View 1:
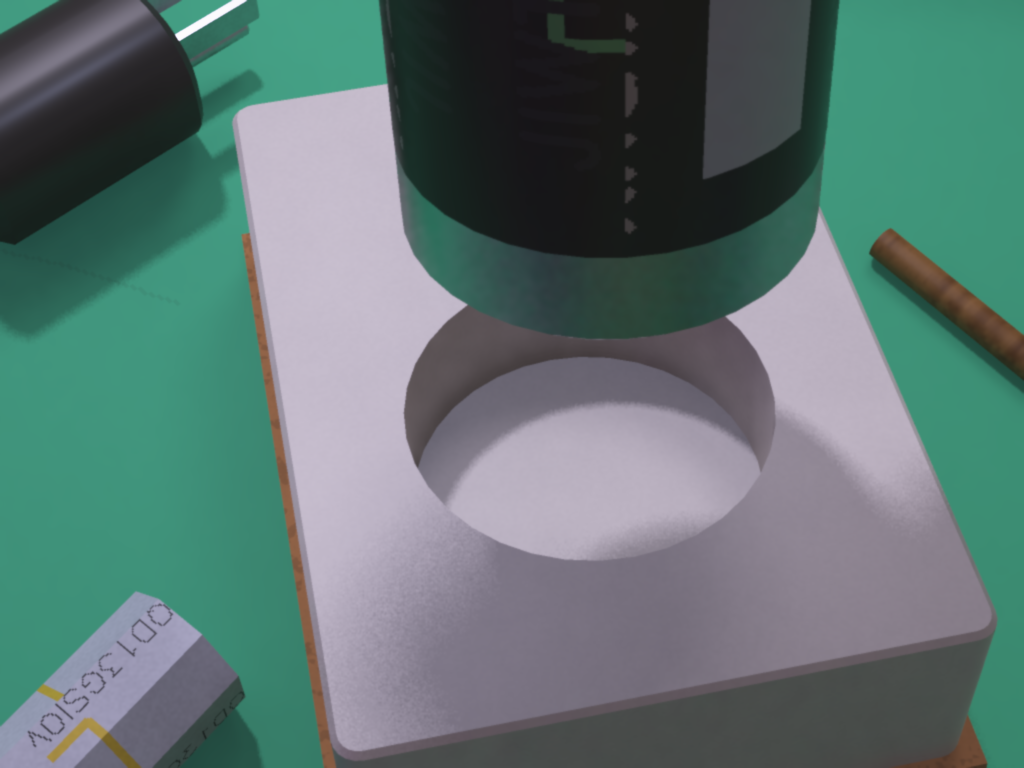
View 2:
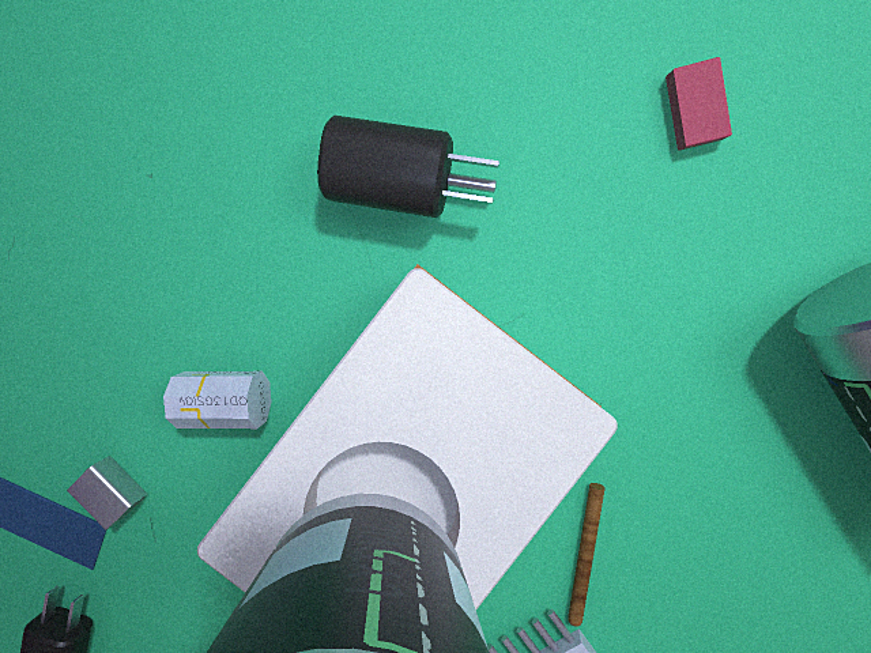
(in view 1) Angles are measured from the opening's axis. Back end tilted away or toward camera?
away
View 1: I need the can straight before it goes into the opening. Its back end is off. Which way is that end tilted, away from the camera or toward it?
Away from the camera.
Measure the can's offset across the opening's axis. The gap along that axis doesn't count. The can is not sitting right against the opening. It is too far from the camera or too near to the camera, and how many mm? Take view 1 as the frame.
Too near to the camera, by 1.9 mm.
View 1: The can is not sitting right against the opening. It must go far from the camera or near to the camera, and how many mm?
Far from the camera, by 1.9 mm.
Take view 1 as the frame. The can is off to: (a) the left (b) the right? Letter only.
b
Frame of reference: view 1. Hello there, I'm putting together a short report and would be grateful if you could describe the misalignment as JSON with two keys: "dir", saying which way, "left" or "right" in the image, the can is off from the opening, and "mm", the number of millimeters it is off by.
{"dir": "right", "mm": 2.3}
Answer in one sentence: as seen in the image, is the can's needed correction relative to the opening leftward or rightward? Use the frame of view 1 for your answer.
Its needed correction is leftward.
